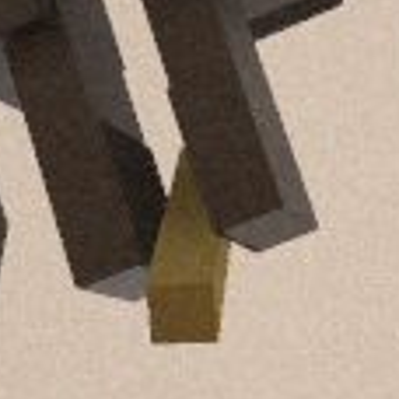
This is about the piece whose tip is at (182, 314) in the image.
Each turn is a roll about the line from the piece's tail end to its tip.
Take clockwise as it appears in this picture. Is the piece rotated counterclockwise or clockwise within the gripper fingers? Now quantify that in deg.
clockwise, 21.8°
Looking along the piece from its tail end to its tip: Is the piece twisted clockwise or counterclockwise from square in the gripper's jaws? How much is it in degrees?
counterclockwise, 21.8°
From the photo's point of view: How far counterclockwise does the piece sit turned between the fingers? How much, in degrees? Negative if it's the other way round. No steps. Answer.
-21.8
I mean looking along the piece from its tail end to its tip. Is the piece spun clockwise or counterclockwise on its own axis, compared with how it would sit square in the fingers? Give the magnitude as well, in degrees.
counterclockwise, 21.8°
